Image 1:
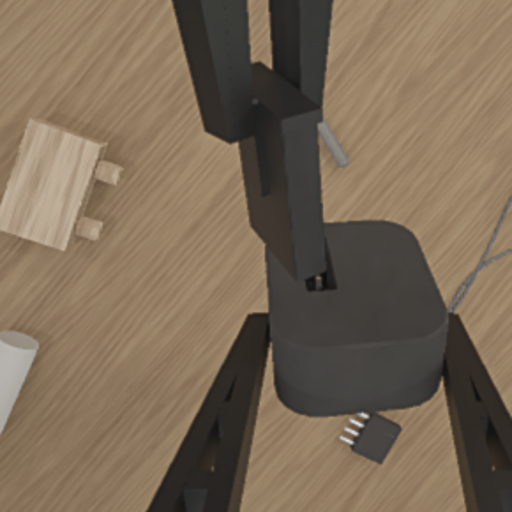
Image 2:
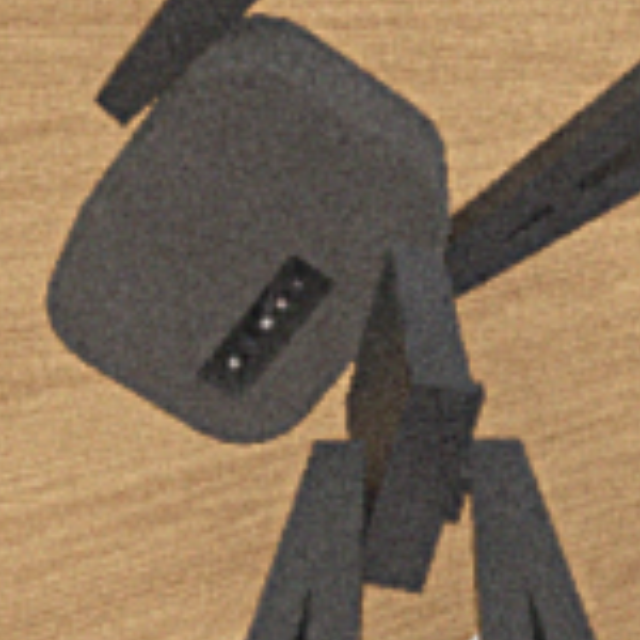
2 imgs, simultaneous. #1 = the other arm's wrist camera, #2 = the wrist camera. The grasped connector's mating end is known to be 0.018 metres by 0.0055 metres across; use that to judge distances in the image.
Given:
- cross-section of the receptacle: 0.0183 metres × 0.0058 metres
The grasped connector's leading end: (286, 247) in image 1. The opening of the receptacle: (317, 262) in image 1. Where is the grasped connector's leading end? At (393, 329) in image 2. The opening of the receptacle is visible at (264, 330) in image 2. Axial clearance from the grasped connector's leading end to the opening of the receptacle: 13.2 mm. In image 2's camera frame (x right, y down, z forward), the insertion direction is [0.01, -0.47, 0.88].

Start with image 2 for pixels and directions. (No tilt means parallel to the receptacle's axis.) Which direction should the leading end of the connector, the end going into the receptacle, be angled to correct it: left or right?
right

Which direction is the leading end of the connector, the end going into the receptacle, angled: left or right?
left

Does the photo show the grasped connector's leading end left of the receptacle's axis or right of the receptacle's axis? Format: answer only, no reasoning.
Right

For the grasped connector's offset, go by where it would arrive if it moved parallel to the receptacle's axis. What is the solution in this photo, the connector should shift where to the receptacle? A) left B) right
A

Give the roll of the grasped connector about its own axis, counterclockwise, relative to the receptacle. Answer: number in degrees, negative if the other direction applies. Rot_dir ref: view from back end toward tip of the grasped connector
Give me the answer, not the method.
+22

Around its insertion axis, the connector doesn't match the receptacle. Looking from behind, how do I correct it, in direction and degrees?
Clockwise by 22°

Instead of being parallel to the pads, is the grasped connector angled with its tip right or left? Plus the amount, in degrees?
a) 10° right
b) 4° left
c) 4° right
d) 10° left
b

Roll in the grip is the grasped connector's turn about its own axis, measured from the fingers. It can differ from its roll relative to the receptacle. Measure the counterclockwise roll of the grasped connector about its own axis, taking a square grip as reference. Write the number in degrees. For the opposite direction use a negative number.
-15

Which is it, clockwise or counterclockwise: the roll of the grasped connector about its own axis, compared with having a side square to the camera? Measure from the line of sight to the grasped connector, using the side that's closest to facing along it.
Clockwise

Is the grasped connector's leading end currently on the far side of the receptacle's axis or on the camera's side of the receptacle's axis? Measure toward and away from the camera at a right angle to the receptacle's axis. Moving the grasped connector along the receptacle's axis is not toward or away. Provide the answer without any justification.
Camera's side

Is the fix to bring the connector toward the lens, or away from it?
Away from the lens, 8.8 mm.
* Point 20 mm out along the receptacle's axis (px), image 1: (315, 169)
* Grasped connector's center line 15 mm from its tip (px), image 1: (278, 168)
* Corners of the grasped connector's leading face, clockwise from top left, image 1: (248, 226), (277, 216), (328, 271), (296, 283)
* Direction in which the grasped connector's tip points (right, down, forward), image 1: [0.02, 0.79, 0.61]
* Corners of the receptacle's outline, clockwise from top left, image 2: (292, 253), (337, 283), (238, 403), (193, 376)
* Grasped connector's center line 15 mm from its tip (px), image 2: (405, 409)
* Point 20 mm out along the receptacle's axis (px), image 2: (248, 433)
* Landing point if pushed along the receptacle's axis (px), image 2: (393, 266)
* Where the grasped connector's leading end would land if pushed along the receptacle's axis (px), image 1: (289, 311)

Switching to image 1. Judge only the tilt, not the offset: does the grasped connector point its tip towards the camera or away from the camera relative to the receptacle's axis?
Away

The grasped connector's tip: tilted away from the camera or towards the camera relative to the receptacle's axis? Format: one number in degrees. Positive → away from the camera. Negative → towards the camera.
+4
